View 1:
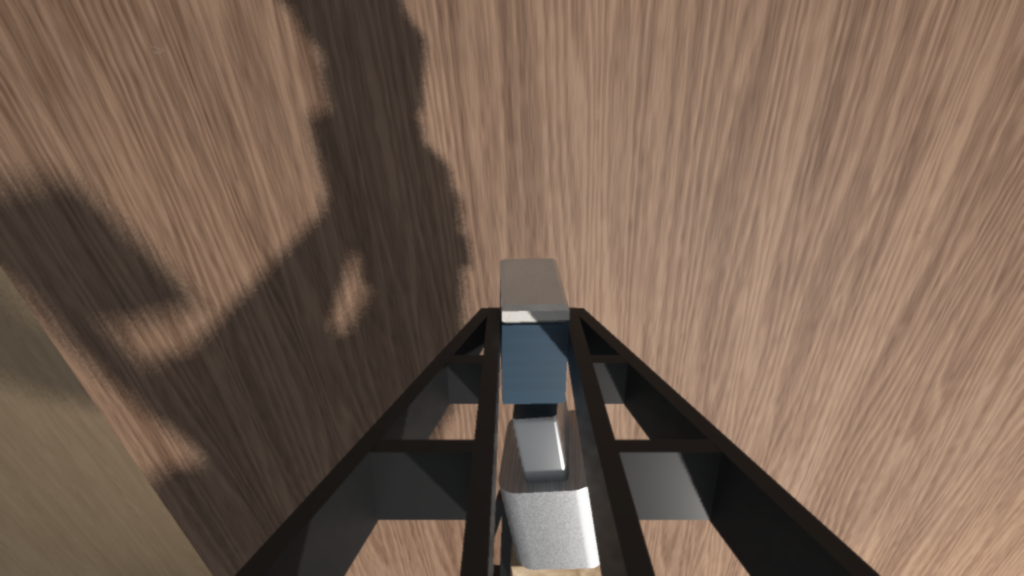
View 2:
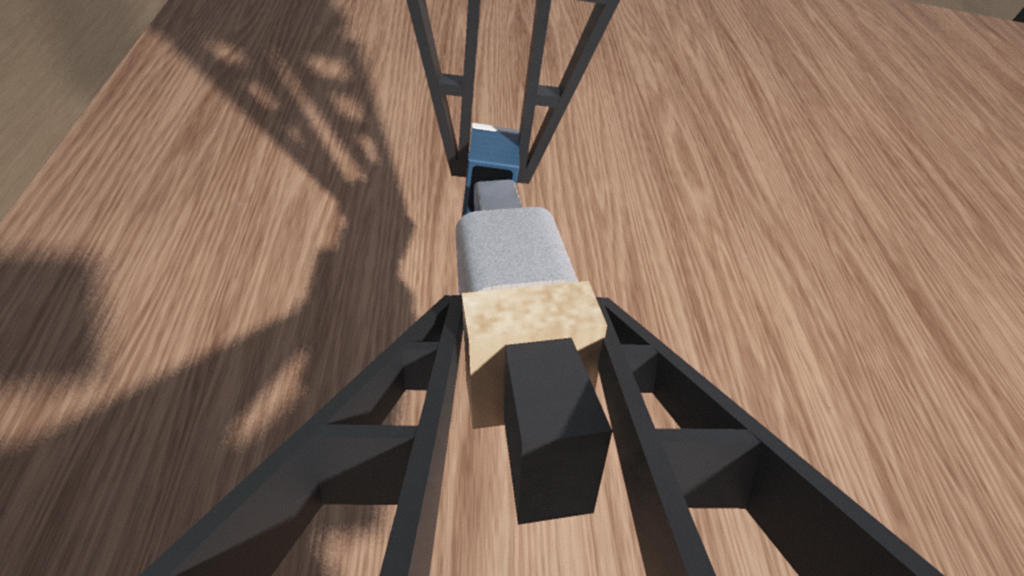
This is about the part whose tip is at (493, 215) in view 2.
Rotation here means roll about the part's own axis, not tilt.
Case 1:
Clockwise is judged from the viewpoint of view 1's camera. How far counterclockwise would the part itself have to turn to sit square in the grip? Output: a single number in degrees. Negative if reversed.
-0.1
